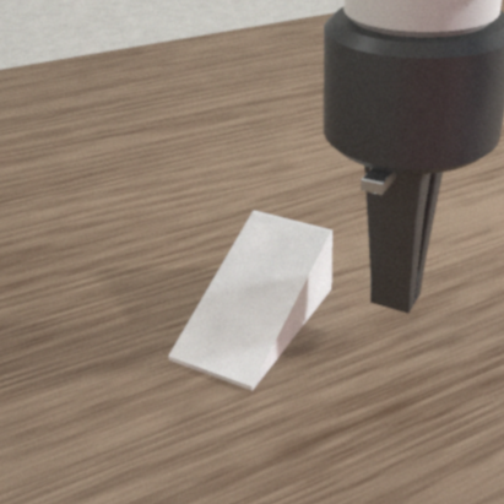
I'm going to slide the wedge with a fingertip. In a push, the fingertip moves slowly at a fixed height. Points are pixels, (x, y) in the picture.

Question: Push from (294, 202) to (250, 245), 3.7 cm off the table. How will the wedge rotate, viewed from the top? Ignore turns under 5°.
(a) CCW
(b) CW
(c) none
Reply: a
